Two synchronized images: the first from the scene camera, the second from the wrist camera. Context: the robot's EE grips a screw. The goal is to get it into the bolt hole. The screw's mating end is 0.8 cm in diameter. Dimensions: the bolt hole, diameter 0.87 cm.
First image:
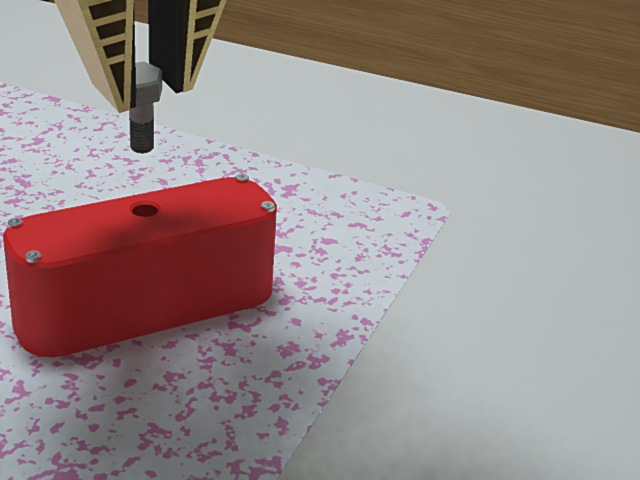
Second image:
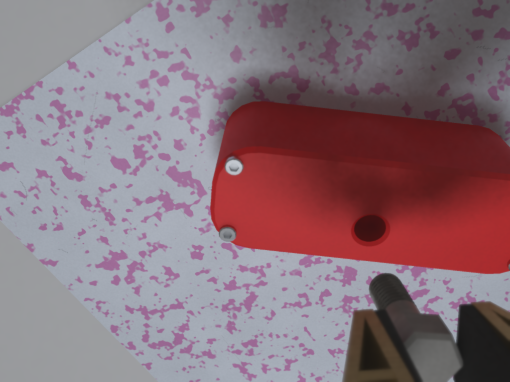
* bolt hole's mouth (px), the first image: (144,208)
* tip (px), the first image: (142,146)
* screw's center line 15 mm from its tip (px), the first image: (141,109)
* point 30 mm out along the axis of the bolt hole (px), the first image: (143,128)
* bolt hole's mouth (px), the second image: (370,230)
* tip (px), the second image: (384,287)
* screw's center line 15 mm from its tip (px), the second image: (404,322)
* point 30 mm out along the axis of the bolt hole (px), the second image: (391,303)
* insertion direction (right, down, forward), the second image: [0.04, -0.47, 0.88]
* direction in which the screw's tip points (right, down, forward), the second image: [-0.04, -0.31, 0.95]
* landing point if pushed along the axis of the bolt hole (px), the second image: (370,234)
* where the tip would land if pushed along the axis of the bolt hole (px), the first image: (143,206)
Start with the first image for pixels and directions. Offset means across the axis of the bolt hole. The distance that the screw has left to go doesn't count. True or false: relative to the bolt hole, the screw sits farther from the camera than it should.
True
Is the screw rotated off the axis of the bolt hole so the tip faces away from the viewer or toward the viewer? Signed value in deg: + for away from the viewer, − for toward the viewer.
11
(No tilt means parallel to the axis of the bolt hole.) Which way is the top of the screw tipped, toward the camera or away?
toward
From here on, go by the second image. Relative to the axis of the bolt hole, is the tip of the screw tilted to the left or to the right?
left
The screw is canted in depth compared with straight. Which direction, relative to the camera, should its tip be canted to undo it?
Toward the camera
